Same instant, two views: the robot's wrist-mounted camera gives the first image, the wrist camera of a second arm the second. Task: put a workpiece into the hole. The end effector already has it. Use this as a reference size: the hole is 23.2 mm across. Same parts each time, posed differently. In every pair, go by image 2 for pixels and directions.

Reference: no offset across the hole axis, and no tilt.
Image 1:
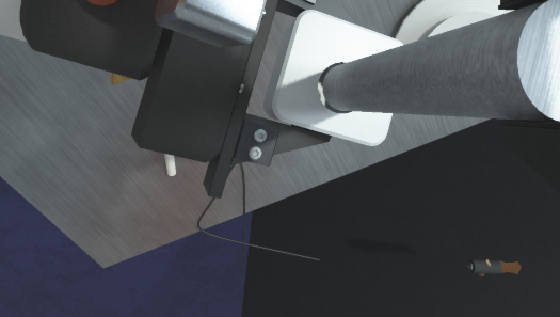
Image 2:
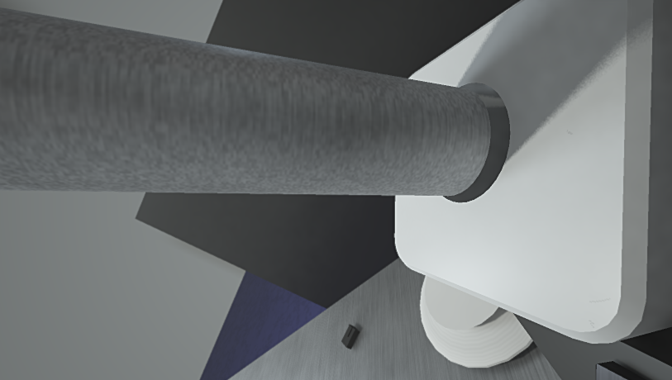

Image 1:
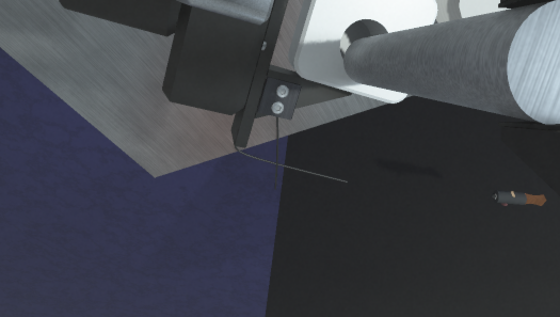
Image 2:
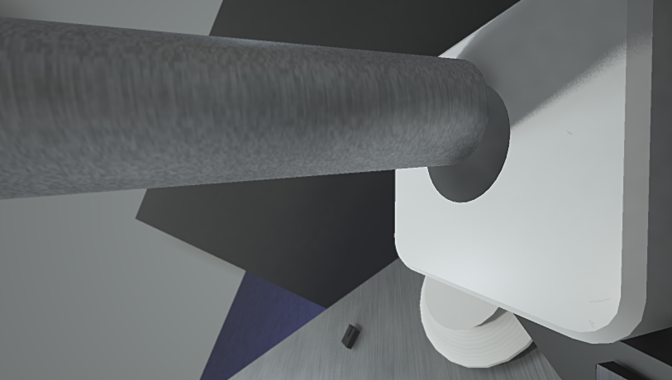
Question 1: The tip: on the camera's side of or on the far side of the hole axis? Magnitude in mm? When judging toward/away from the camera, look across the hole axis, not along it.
3.7 mm to the far side

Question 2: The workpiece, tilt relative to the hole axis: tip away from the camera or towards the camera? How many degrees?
3° away

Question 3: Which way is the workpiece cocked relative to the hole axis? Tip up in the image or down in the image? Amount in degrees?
6° up

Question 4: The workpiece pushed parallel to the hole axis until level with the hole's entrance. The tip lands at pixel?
[454, 115]

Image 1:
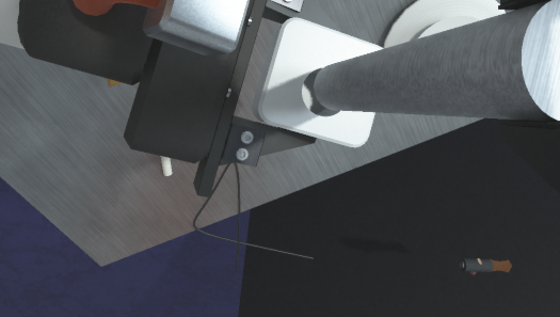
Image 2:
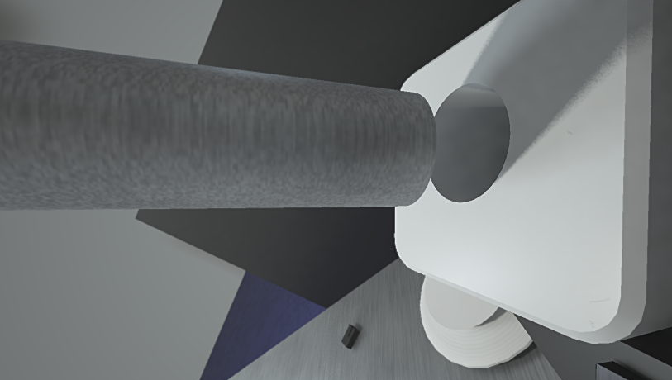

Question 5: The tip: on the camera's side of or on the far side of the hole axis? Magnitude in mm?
0.0 mm

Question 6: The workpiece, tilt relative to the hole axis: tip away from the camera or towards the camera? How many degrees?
2° towards

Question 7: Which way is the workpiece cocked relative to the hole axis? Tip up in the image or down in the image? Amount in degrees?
1° up

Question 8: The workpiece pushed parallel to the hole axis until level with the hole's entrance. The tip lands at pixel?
[459, 154]
